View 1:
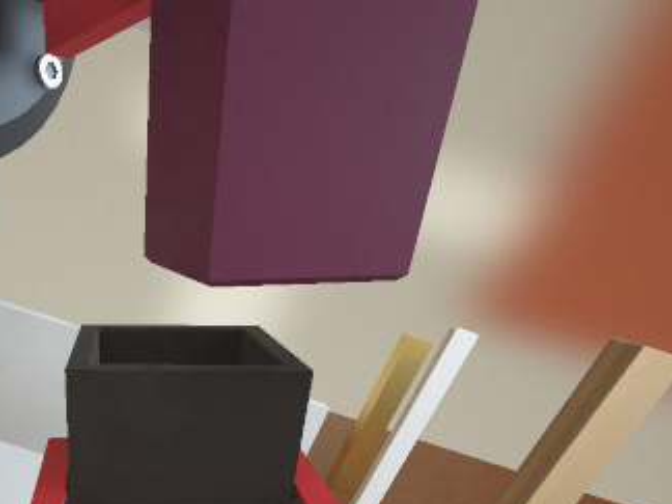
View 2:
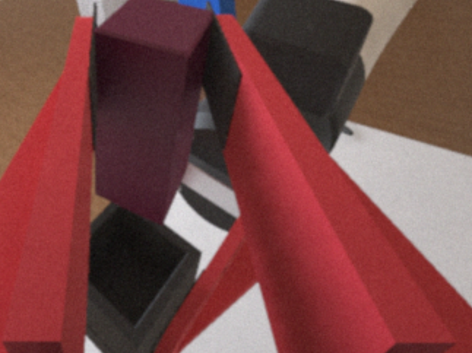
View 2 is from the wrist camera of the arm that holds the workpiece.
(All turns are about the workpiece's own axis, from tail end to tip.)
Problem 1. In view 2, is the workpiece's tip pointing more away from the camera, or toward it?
Away
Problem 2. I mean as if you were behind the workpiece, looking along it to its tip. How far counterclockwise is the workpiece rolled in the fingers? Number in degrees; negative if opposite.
-27
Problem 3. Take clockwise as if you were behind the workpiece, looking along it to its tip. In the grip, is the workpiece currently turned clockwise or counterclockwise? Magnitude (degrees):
27° clockwise
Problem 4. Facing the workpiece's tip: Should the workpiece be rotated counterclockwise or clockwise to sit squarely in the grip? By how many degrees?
27° clockwise
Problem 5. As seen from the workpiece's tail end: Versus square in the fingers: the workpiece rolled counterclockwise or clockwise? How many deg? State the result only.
27° clockwise
